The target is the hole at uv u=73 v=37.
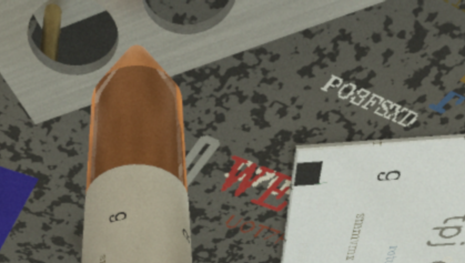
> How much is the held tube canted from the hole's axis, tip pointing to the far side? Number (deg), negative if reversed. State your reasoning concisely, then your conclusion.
If it were straight, the held tube would be seen about 35° from end-on
It's seen about 35° from end-on
Its tail end leans 35 - 35 = 0°
Final answer: 0
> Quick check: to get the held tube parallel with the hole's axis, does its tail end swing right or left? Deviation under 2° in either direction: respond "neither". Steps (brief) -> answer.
Tip at (136, 54)
50 mm back along its center line: (136, 225)
If it were straight, that would be at (141, 224)
The difference has a component of 4.4 px left
At about 5.69 px/mm, that's 4.4 / 5.69 = 0.8 mm
Its tail end leans asin(0.8 / 50) = 1° that way, so its tip points right
Final answer: neither
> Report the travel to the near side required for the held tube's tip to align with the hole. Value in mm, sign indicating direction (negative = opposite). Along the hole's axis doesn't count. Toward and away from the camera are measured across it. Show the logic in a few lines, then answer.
Tip at (136, 54), hole at (73, 37)
Gap along the axis ≈ 9.5 mm
Pushed straight in, it lands at (136, 29)
Its miss has a component of 10.6 px to the near side
Scale that way ≈ 3.85 px/mm
Offset = 10.6 / 3.85 = 2.8 mm
Final answer: -2.8
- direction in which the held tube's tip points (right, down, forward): [0.00, -0.79, 0.62]
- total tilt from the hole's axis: 1°
